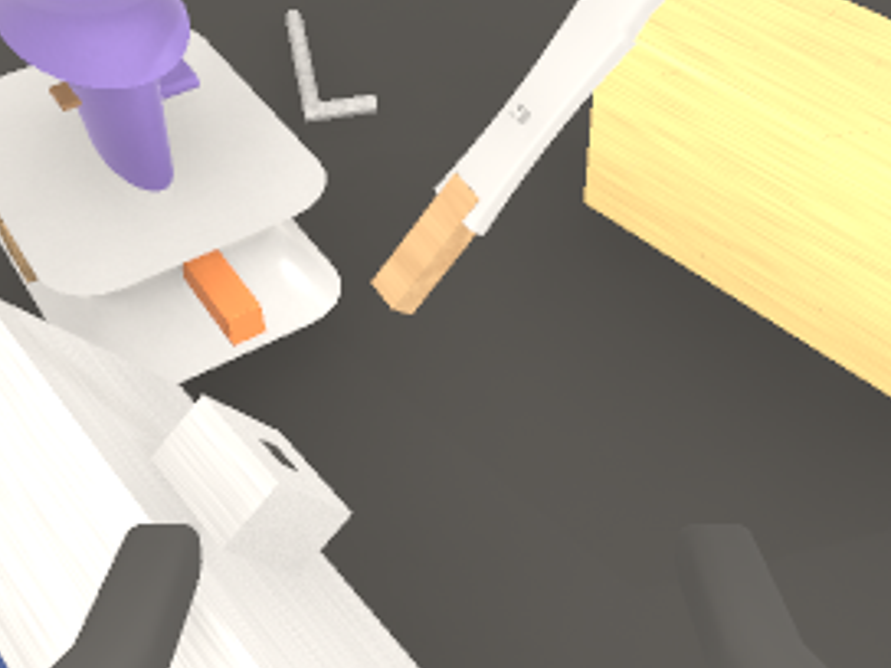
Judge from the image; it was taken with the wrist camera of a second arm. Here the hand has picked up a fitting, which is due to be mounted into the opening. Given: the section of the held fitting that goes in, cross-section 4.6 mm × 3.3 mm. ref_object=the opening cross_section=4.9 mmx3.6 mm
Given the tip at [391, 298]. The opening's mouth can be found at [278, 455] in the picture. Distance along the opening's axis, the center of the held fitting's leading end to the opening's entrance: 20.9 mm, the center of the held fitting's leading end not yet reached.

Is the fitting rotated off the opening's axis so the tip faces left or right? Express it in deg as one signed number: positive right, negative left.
1.9
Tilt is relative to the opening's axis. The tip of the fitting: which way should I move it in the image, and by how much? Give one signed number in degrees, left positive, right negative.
1.9°
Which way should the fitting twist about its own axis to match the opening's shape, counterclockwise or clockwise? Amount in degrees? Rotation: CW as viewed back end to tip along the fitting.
Hard to tell from this view: probably between 5.0° clockwise and 31.0° counterclockwise. A closer look or another angle would help.
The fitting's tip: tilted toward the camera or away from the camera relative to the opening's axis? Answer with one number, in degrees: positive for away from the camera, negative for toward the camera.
15.6
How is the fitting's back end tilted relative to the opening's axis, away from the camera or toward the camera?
Toward
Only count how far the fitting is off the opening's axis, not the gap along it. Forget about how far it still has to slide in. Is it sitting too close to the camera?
No
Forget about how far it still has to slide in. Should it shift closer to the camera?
Yes
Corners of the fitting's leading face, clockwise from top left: [371, 282], [390, 288], [411, 315], [392, 309]
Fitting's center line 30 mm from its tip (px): [568, 71]
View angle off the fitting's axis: 72.0°
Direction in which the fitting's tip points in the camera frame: [-0.60, 0.69, 0.40]
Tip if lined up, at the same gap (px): [401, 309]
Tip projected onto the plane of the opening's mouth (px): [271, 441]
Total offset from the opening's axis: 3.6 mm
